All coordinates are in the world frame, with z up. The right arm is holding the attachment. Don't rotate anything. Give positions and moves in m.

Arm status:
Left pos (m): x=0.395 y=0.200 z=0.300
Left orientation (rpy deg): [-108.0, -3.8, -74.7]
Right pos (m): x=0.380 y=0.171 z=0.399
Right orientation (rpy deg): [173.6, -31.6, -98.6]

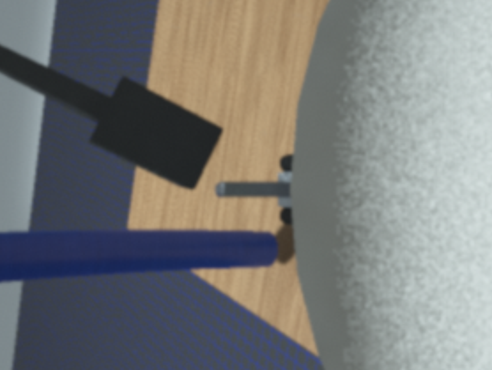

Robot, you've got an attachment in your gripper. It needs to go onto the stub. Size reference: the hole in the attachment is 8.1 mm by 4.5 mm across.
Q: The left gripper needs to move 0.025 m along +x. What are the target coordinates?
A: x=0.420 y=0.200 z=0.300

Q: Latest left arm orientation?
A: [-108.0, -3.8, -74.7]
